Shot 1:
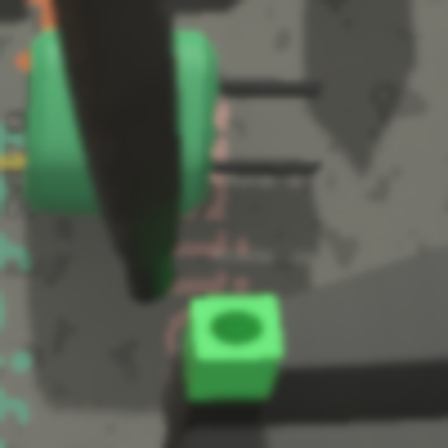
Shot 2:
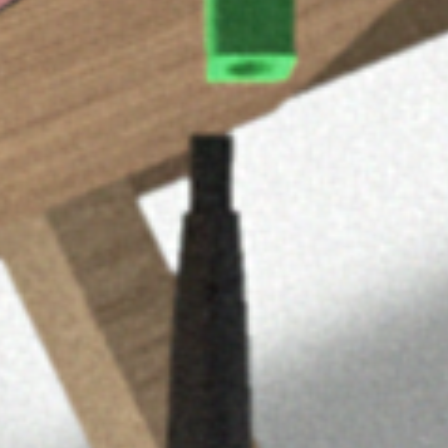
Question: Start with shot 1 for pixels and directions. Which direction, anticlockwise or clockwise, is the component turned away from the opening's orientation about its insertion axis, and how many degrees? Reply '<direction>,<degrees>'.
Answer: anticlockwise,28
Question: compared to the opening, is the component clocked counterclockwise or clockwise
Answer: counterclockwise
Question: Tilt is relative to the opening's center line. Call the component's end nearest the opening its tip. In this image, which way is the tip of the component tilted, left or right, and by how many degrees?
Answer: Right, 10 degrees
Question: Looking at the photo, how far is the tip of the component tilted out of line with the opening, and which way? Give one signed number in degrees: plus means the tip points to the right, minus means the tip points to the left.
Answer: 10°
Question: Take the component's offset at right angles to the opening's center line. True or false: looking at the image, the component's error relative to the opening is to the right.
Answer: False
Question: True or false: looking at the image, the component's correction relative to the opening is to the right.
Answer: True
